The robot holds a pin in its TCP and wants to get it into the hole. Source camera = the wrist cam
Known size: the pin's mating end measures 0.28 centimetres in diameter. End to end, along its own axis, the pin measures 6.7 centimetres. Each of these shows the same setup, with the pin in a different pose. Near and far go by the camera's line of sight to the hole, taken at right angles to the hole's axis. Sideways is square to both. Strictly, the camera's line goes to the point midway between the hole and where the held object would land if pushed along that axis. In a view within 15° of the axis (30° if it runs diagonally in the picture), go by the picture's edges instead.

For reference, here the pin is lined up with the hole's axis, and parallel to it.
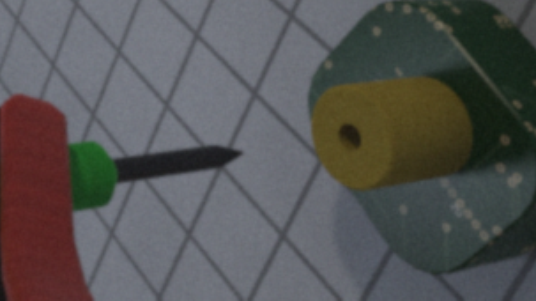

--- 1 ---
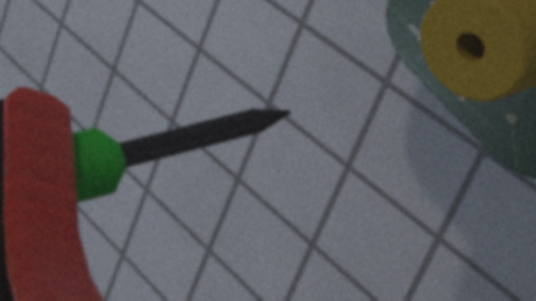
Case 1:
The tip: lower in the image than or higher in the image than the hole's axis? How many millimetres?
Lower, 1 mm
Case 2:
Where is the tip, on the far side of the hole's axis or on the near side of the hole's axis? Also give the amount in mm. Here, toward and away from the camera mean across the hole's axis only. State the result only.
Far side, 8 mm
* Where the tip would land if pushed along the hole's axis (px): (422,71)

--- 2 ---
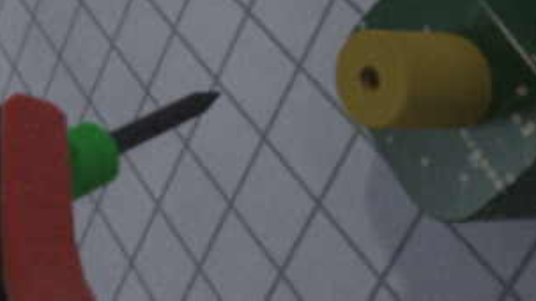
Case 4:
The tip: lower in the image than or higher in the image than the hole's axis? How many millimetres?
Lower, 2 mm
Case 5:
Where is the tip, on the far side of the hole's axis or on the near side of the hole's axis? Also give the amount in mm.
Near side, 2 mm
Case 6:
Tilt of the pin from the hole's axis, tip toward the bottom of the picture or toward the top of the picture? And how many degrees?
Up, 17°
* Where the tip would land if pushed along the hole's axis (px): (382,95)

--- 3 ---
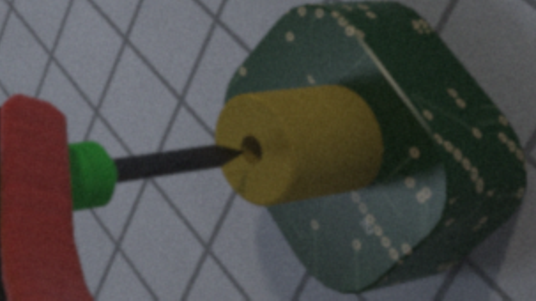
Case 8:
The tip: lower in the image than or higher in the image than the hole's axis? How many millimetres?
0 mm
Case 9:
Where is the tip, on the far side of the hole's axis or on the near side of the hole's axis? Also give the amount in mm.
0 mm
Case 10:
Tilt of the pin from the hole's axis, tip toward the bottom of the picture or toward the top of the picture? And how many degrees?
0°
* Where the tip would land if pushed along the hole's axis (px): (252,150)

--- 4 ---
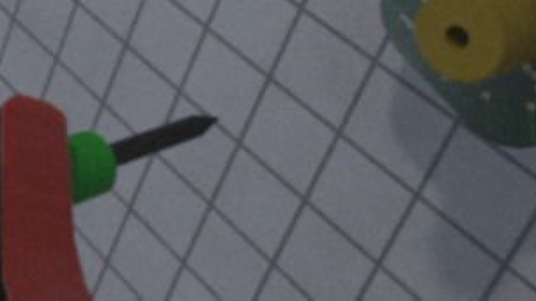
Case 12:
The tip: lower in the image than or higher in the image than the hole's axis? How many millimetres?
0 mm
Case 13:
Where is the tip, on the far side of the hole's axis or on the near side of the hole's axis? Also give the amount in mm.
Far side, 8 mm
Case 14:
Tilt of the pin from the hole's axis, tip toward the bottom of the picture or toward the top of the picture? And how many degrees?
0°
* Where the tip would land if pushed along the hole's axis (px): (408,54)

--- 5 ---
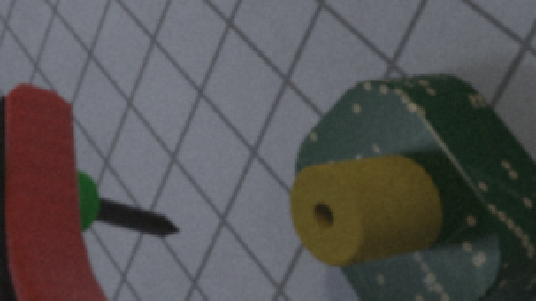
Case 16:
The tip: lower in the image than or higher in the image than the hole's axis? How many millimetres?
Higher, 1 mm
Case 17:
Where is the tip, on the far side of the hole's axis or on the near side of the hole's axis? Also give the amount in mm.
Near side, 2 mm
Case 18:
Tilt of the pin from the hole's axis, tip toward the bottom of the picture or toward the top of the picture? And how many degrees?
Down, 12°
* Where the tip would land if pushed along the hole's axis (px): (333,205)

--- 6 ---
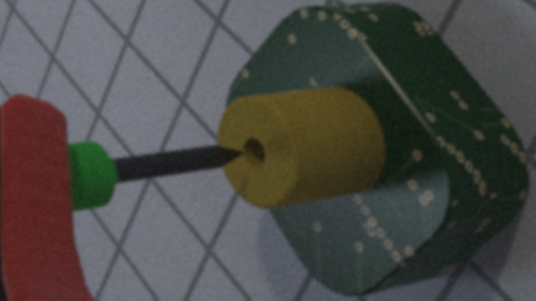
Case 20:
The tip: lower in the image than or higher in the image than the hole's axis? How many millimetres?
0 mm
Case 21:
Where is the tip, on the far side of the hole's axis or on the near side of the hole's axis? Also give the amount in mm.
0 mm
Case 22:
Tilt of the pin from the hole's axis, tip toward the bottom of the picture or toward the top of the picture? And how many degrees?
0°
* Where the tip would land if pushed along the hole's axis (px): (254,151)

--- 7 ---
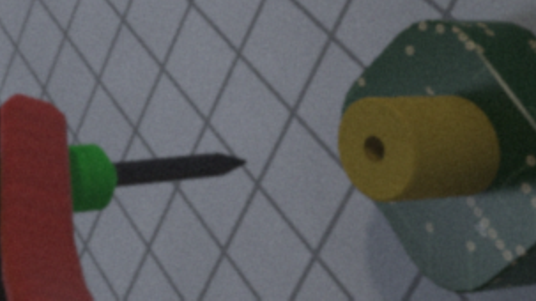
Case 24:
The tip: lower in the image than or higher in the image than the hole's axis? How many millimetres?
Lower, 1 mm
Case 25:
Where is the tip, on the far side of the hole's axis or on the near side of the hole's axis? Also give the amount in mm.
Near side, 3 mm
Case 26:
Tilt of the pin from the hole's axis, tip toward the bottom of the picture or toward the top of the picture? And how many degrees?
Up, 2°
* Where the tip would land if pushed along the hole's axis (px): (390,154)
